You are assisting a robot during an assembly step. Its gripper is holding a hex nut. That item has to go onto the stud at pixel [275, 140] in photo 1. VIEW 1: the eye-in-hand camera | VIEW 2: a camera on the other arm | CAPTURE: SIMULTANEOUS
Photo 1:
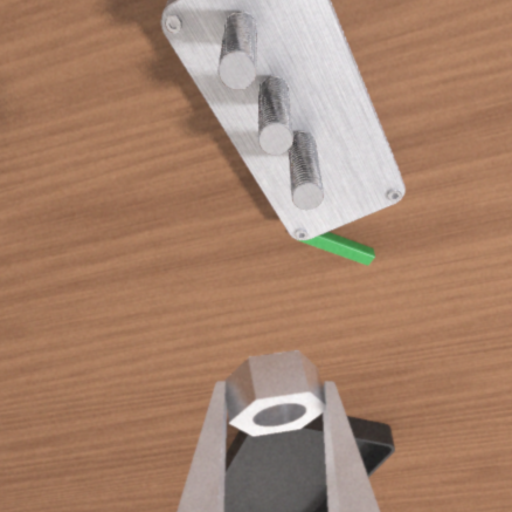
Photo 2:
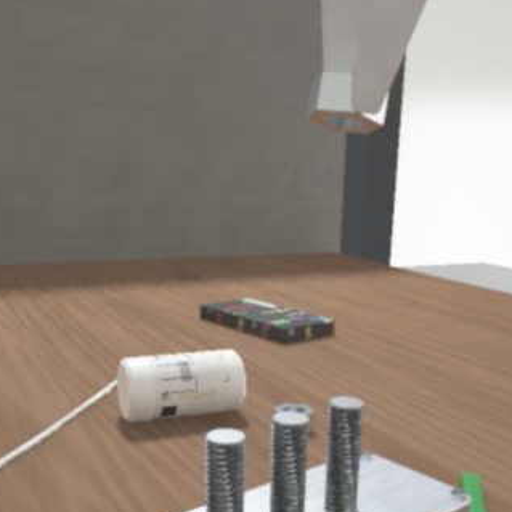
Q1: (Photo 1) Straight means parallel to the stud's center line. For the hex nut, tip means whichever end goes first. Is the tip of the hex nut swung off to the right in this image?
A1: No.
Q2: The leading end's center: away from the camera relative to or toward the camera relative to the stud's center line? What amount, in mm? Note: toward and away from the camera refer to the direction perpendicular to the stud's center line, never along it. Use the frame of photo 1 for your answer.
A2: Away, 12 mm
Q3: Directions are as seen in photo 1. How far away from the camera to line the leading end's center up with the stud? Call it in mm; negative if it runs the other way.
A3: -12
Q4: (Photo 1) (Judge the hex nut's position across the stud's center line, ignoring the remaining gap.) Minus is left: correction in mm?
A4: 3 mm
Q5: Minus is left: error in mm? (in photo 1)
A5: -3 mm
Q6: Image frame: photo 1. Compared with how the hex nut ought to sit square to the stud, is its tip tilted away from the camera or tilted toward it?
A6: Toward it
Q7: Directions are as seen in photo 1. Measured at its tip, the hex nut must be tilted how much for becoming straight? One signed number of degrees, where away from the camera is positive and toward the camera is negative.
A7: +11°
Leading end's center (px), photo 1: (270, 373)
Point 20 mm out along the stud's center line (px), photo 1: (276, 171)
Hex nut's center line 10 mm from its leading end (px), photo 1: (279, 414)
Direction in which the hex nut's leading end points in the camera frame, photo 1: [-0.18, -0.80, 0.57]
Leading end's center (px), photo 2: (343, 122)
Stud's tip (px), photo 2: (290, 417)
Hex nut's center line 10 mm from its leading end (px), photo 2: (349, 86)
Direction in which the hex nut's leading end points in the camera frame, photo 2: [-0.16, 0.98, 0.06]
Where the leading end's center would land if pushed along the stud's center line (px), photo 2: (328, 418)
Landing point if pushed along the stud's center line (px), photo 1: (267, 170)
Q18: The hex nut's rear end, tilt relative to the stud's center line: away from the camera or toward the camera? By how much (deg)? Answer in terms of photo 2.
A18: Away, 13°
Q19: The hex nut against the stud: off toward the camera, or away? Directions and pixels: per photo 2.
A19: away
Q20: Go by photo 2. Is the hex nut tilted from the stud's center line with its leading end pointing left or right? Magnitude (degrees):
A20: Left, 7°
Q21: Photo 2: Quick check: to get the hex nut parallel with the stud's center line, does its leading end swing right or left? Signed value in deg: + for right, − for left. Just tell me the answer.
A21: 7
